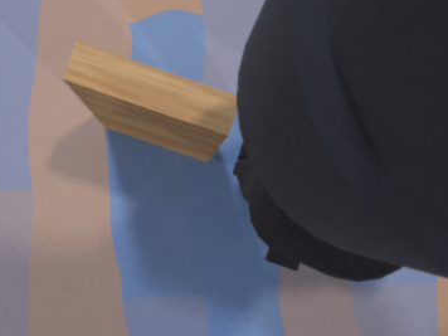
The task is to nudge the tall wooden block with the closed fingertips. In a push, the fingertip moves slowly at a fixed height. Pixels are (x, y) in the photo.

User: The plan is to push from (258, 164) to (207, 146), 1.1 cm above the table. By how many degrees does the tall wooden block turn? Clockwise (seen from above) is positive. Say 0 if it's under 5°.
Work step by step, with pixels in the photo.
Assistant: In the photo, it goes mostly left.
The center of mass is at (156, 115). Projected to the push's height, it's at (159, 129).
The push's line passes through the center of mass.
Pushing left, through the center of mass, slides it with almost no turn.
Answer: 0
